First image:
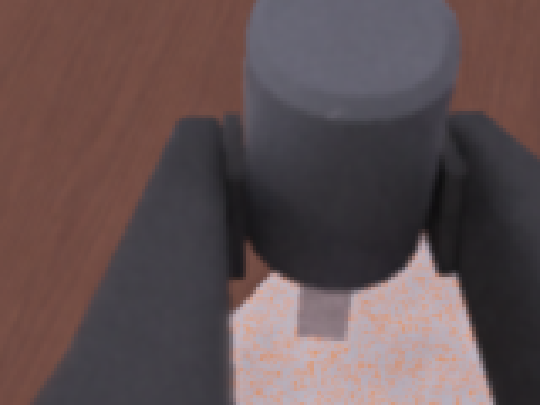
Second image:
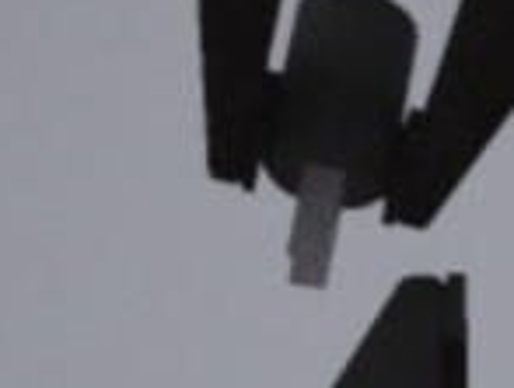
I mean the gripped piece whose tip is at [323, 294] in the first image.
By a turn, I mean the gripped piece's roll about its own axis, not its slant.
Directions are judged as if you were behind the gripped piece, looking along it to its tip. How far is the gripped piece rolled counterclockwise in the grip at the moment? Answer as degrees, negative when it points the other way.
-7.9
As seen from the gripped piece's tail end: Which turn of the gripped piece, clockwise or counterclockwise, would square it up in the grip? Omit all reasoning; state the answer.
counterclockwise
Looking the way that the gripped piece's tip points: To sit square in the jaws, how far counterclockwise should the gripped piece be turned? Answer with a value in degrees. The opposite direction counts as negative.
7.9
